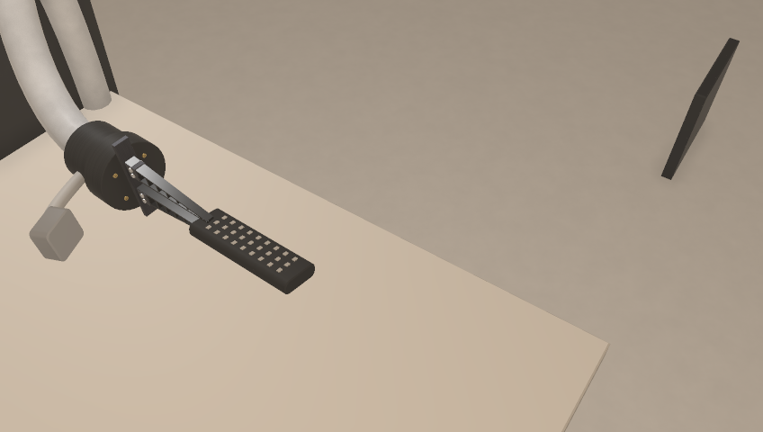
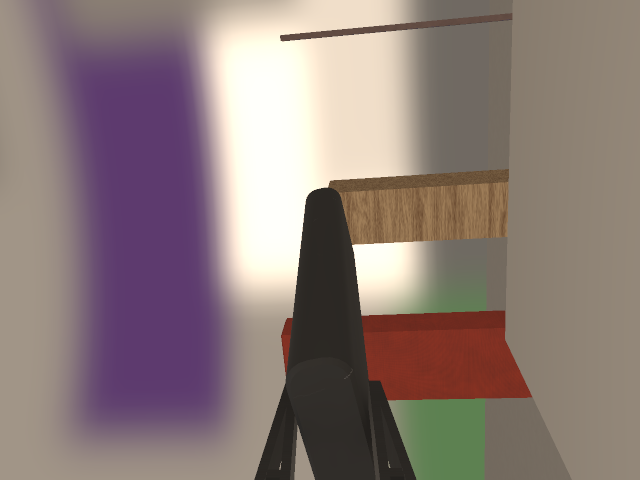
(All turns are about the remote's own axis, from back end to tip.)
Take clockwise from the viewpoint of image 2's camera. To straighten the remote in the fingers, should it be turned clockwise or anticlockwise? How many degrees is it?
clockwise, 11.9 deg
